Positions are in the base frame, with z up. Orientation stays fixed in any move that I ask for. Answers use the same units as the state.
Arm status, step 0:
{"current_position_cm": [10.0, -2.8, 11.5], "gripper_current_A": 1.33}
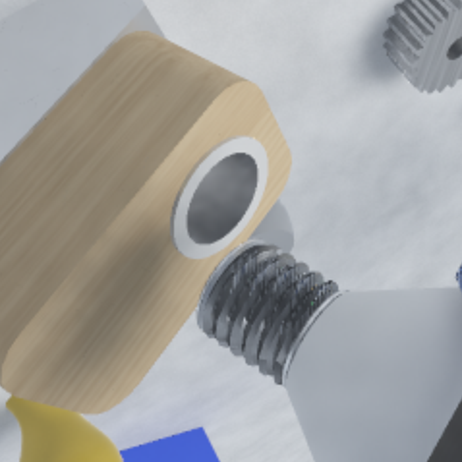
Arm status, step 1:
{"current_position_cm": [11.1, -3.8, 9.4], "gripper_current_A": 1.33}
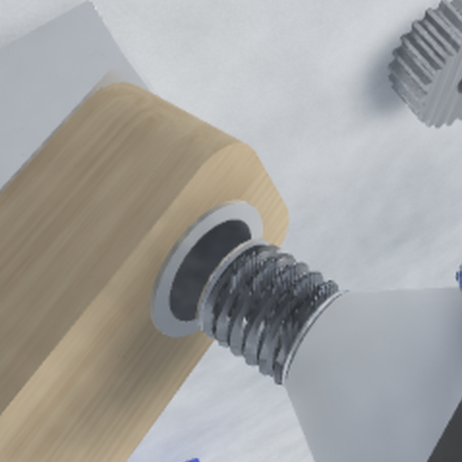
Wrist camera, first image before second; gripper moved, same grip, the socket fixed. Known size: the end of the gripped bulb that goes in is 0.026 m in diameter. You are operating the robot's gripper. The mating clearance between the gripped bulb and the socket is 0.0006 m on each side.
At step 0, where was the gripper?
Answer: [10.0, -2.8, 11.5]
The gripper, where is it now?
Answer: [11.1, -3.8, 9.4]
